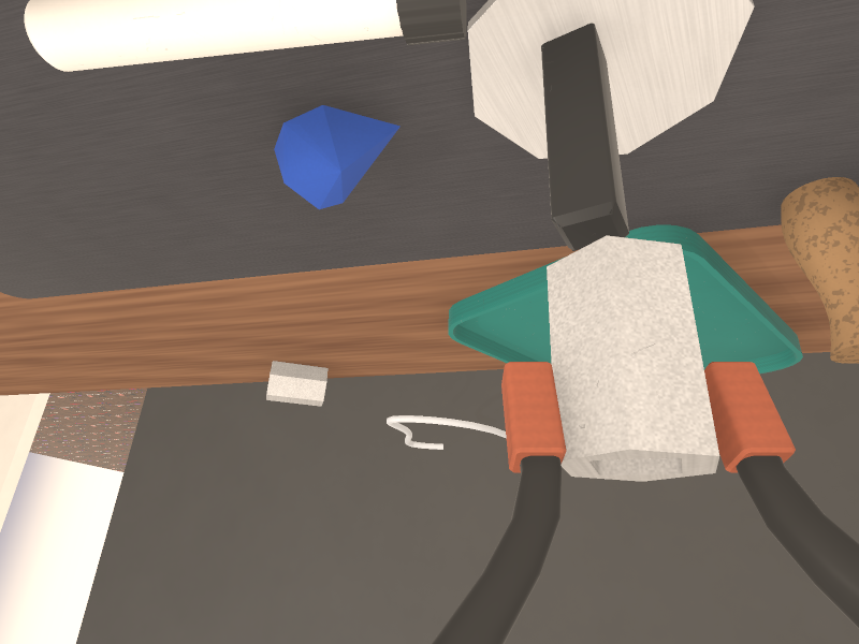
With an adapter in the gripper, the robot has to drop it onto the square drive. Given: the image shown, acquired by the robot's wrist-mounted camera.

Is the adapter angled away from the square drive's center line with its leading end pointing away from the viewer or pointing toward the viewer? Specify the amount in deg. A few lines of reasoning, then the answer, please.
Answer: If it were straight, the adapter would be seen about 61° from end-on
It's seen about 60° from end-on
Its back end leans 61 - 60 = 1° toward the viewer, so its leading end points away from the viewer
So: away, 1 deg
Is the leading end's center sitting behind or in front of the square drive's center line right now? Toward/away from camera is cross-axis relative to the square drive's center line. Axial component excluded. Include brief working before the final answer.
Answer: Leading end at (614, 273), square drive at (591, 233)
Gap along the axis ≈ 10.5 mm
Pushed straight on, it lands at (609, 226)
Its miss has a component of 4.3 px toward the viewer
Scale that way ≈ 2.83 px/mm
Offset = 4.3 / 2.83 = 1.5 mm
So: in front
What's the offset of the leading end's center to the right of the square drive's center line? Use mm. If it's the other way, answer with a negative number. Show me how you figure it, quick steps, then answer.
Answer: Leading end at (614, 273), square drive at (591, 233)
Gap along the axis ≈ 10.5 mm
Pushed straight on, it lands at (609, 226)
Its miss has a component of 18.8 px to the right
Scale that way ≈ 5.31 px/mm
Offset = 18.8 / 5.31 = 3.5 mm
So: 3.5
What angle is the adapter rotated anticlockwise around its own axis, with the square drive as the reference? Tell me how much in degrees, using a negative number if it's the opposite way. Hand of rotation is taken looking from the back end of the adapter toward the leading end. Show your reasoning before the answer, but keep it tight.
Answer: Across its leading end, its midline runs from (553, 282) to (681, 262)
Matched to the square drive, that would run from (555, 285) to (680, 259)
So it's rolled about 7° clockwise
So: -7
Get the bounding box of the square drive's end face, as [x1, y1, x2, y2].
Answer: [557, 212, 624, 252]
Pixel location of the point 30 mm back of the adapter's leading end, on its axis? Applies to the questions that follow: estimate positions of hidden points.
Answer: (633, 431)
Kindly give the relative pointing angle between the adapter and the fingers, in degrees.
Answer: 15 deg
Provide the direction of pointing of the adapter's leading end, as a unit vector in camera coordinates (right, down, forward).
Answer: [0.05, -0.90, 0.43]
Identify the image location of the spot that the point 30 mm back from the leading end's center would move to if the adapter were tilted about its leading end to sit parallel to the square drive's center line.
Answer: (633, 432)
